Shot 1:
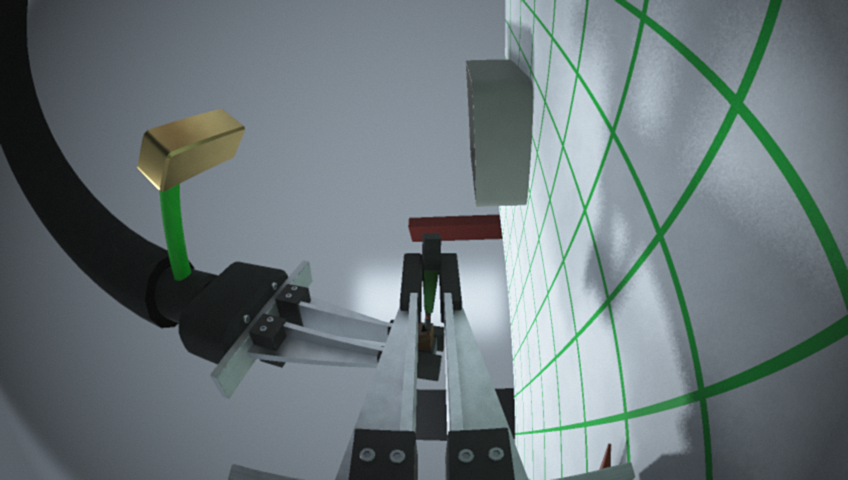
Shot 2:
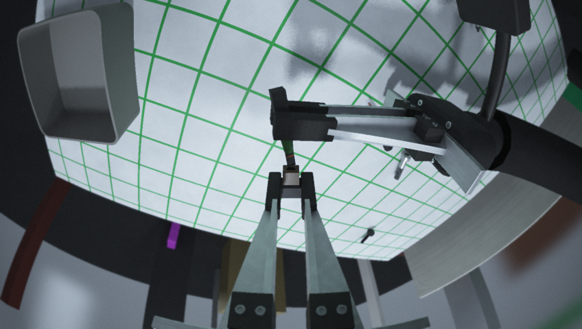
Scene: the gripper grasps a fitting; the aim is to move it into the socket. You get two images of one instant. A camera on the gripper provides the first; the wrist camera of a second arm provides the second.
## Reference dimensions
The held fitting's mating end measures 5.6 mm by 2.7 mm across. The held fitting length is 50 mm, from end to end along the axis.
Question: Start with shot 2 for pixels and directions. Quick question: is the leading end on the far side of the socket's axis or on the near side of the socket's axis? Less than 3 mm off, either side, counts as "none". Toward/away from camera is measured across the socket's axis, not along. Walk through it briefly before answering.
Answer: Shot 2: leading end at [291, 164], socket at [290, 168]
Shot 1: leading end at [427, 326], socket at [424, 328]
Let g be the gap along the axis, d the offset away from shot 2's camera, and s the offset to the right in shot 2
s ≈ 0.1 mm
In shot 2 it looks 2.5 mm out along the axis: 0.76 g + 0.65 d = 2.5
In shot 1 it looks 1.6 mm across the axis (right is positive): 0.98 d - 0.2 s = 1.6
Solving: g = 1.9 mm, d = 1.7 mm
=> none
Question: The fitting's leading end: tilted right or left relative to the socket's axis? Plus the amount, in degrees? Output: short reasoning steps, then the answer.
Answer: Leading end at [291, 164]
30 mm back along its center line: [283, 122]
If it were straight, that would be at [291, 122]
The difference has a component of 8.1 px left
At about 1.79 px/mm, that's 8.1 / 1.79 = 4.5 mm
Its tail end leans asin(4.5 / 30) = 9° that way, so its leading end points right
=> Right, 9°
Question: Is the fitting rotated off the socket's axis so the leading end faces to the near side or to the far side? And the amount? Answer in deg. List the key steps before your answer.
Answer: Leading end at [291, 164]
30 mm back along its center line: [283, 122]
If it were straight, that would be at [291, 122]
The difference has a component of 1.2 px to the far side
At about 0.87 px/mm, that's 1.2 / 0.87 = 1.4 mm
Its tail end leans asin(1.4 / 30) = 3° that way, so its leading end points to the near side
=> Near side, 3°
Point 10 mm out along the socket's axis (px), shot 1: [423, 314]
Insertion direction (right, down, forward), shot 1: [0.04, 0.89, 0.46]
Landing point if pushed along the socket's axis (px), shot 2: [291, 166]
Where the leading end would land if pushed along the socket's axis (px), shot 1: [427, 329]
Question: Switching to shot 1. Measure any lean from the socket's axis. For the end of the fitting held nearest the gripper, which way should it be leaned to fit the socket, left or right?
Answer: left
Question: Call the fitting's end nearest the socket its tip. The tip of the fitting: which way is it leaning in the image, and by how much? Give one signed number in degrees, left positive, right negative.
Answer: 4°
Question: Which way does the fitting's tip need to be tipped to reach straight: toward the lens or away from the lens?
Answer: Away from the lens, by 8°.
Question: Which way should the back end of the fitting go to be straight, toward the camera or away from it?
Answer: Toward the camera, by 8°.
